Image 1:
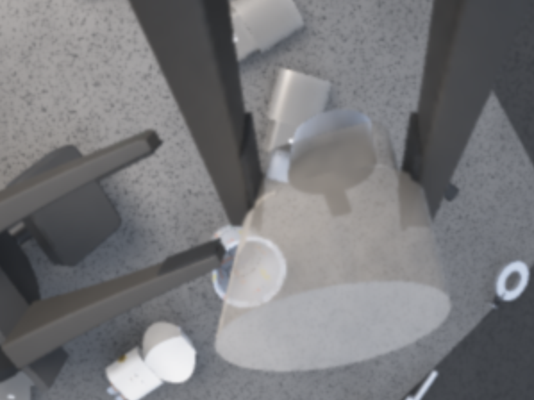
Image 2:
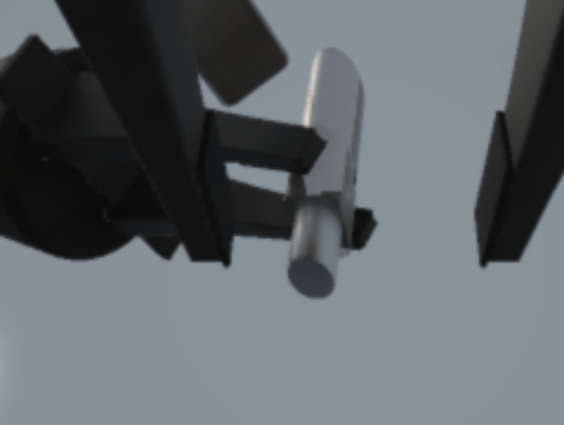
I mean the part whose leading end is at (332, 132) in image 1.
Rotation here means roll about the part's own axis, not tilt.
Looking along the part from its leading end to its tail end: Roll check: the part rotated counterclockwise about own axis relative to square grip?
no
